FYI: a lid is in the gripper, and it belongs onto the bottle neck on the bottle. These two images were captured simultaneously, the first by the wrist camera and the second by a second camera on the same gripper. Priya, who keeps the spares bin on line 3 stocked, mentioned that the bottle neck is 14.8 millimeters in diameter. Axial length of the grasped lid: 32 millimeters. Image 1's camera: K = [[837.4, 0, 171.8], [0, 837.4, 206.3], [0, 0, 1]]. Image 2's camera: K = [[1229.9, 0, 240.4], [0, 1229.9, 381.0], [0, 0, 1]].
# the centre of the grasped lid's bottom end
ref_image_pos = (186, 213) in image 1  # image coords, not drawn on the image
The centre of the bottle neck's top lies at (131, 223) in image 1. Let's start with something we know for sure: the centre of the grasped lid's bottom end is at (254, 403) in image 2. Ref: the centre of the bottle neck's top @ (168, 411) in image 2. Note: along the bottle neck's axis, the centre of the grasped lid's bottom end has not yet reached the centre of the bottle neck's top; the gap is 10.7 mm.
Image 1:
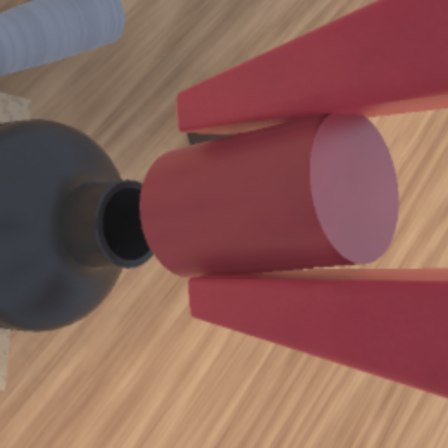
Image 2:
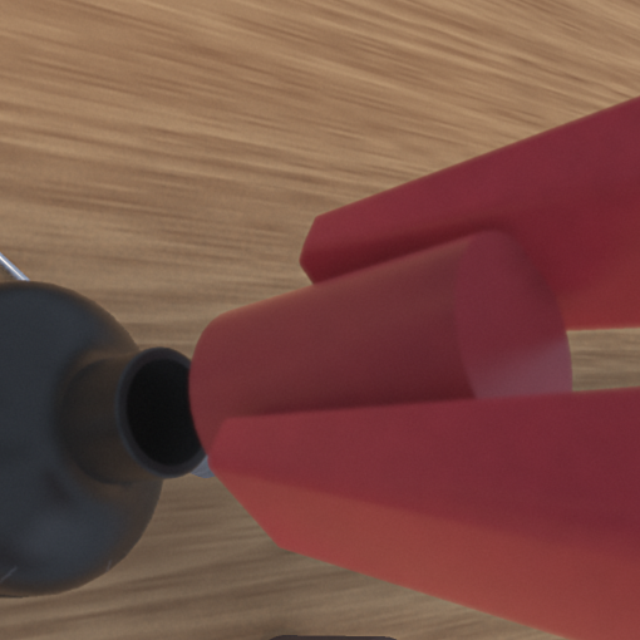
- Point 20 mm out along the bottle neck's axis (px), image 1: (218, 222)
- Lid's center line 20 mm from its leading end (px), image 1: (287, 197)
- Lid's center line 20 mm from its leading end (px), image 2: (410, 366)
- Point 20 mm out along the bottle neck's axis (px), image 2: (299, 388)
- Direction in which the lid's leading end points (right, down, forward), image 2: [-0.74, 0.19, 0.64]
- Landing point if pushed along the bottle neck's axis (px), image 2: (188, 415)
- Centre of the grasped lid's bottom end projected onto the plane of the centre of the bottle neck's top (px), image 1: (142, 214)
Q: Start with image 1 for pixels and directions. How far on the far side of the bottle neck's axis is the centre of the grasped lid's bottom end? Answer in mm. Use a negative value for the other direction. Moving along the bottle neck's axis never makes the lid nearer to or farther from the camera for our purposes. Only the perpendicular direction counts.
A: 2.5
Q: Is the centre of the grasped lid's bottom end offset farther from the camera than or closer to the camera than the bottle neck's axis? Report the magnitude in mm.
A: 2.5 mm farther
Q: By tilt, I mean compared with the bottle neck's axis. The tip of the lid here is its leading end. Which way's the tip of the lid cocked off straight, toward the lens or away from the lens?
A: Toward
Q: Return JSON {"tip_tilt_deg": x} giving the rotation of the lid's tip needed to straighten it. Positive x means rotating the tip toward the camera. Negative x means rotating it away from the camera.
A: {"tip_tilt_deg": -1.5}
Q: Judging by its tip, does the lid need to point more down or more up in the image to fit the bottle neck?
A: up
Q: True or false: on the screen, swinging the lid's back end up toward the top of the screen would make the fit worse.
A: True
